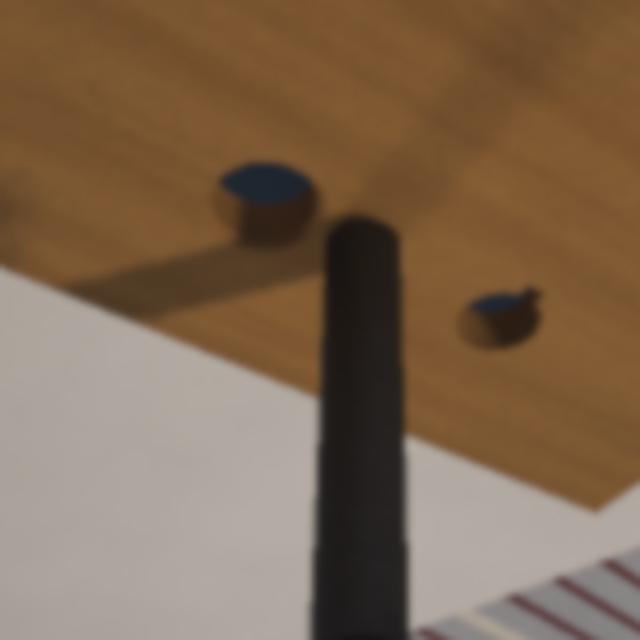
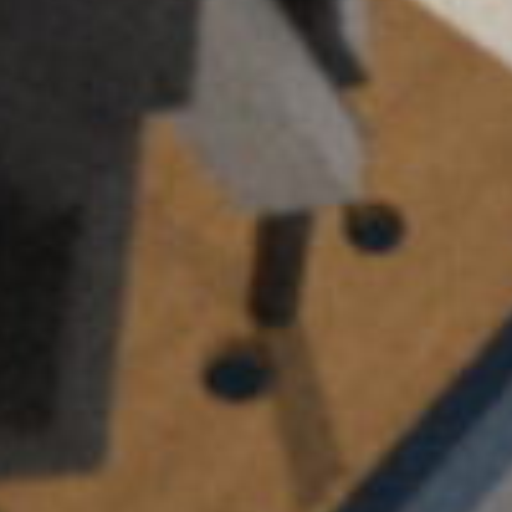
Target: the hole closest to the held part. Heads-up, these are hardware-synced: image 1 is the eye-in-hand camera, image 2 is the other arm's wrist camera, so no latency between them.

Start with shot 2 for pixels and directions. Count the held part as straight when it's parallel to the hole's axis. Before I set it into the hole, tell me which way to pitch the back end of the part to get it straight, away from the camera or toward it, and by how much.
Away from the camera by 3°

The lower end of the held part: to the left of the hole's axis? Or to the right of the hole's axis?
right

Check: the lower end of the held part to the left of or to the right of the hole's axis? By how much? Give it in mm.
right, 3 mm

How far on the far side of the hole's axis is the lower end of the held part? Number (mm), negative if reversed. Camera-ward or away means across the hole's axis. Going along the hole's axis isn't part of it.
+6

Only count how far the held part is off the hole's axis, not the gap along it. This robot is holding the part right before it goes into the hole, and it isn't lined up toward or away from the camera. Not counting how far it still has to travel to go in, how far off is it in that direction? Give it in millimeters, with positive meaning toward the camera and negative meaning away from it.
-6 mm

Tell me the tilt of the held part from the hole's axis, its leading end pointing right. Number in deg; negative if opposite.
-1
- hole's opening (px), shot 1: (265, 206)
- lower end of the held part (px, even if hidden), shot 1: (363, 239)
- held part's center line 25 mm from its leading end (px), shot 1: (360, 593)
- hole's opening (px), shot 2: (235, 368)
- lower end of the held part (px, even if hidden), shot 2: (272, 308)
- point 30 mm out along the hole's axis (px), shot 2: (247, 193)
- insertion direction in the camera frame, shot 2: [-0.04, 0.63, 0.77]
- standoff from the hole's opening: 0 mm
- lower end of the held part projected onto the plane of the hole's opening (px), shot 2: (272, 310)
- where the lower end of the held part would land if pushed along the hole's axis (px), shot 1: (363, 236)
